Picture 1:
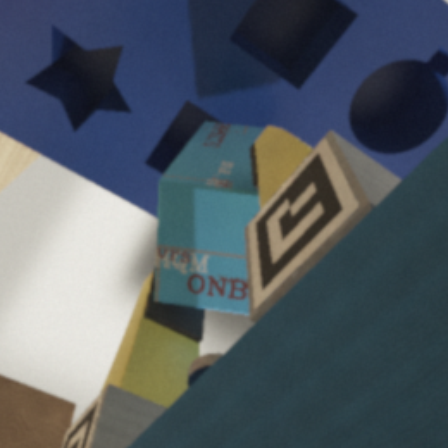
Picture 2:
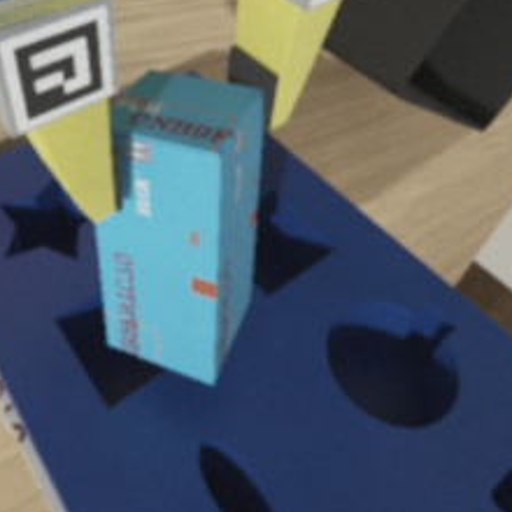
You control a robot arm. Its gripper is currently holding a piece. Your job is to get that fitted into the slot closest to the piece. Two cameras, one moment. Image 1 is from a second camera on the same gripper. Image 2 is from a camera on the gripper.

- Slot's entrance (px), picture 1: x=199, y=154
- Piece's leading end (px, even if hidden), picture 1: x=242, y=165
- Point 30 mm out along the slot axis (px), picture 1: x=194, y=196
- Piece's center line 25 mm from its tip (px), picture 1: x=237, y=190
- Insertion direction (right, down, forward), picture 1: [0.00, -0.50, 0.87]
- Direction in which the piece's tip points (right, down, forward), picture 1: [0.10, -0.33, 0.94]
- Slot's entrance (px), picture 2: x=126, y=331
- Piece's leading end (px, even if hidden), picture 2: x=181, y=322
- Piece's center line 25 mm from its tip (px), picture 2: x=181, y=249
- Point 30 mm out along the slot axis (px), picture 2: x=121, y=270
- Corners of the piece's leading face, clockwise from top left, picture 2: x=157, y=273, x=246, y=302, x=211, y=383, x=112, y=344
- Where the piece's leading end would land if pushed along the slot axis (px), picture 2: x=180, y=345
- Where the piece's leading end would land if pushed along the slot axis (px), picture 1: x=241, y=150
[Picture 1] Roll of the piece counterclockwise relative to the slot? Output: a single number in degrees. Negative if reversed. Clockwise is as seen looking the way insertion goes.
30
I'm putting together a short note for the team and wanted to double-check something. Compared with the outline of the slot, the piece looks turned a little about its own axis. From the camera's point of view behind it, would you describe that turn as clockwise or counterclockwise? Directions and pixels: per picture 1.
Counterclockwise
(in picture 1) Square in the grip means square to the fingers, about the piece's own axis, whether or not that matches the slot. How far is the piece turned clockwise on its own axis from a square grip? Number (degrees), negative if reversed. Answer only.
-31
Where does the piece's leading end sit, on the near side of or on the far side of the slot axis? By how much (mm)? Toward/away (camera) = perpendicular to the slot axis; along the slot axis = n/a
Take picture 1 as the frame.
Near side, 2 mm
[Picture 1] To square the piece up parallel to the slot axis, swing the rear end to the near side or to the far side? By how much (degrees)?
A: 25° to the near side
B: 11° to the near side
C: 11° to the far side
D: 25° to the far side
C
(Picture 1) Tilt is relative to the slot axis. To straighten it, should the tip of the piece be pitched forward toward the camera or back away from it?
The tip should be pitched forward toward the camera.
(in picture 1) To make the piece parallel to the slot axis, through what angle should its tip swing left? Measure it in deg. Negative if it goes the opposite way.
6
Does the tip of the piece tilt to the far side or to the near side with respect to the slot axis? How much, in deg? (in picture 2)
Near side, 12°
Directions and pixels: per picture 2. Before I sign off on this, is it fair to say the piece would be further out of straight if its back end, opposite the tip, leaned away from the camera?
Yes
